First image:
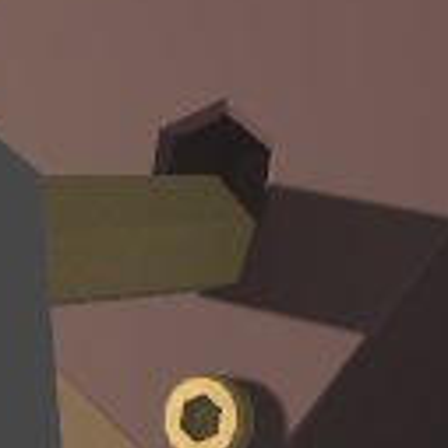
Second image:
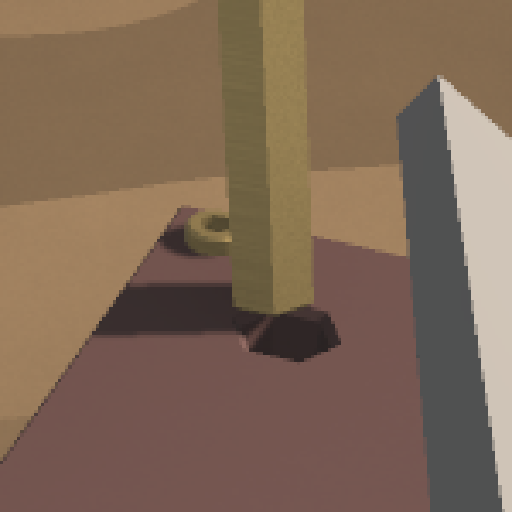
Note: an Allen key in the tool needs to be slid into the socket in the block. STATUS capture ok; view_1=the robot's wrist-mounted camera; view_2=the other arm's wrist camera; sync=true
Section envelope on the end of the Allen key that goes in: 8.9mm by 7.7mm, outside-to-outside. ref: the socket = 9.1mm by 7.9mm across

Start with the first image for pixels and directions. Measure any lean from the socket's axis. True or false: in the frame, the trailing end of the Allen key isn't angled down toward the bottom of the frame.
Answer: False
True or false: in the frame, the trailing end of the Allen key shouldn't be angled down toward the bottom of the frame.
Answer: True
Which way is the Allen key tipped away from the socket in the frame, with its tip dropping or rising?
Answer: rising
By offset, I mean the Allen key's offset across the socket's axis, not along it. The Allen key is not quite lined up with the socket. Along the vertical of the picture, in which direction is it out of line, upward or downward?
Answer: Downward
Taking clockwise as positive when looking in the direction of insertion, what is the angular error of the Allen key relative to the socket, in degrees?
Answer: 11°
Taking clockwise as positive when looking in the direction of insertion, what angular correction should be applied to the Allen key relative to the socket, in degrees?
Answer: -11°
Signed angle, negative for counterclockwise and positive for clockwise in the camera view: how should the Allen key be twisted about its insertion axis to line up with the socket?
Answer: -11°
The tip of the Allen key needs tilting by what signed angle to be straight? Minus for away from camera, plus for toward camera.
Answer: +6°
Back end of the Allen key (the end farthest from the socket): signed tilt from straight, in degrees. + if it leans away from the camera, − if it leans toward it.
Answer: -6°
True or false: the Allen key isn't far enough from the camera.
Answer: True
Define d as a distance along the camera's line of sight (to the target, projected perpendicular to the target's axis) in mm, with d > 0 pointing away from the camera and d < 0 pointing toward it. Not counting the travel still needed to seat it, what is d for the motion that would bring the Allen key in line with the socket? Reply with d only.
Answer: 0.9
